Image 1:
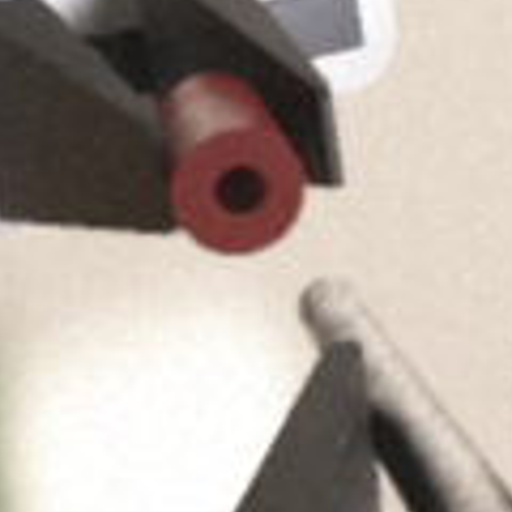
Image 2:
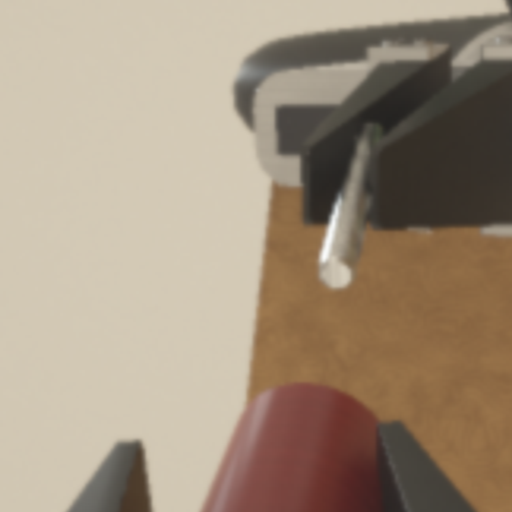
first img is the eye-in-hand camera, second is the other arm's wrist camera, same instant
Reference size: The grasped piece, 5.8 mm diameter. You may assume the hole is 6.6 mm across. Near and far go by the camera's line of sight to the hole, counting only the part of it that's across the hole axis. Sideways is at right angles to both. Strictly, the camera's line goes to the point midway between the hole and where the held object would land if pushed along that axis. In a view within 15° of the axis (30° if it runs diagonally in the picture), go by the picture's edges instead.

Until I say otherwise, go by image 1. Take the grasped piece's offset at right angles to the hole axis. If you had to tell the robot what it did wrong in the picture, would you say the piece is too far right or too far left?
I'd say it's too far right.
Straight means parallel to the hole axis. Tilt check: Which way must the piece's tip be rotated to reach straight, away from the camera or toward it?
The tip must be rotated 4.8° toward the camera.
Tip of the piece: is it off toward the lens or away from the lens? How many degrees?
Away from the lens, 4.8°
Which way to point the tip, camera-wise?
Toward the camera.
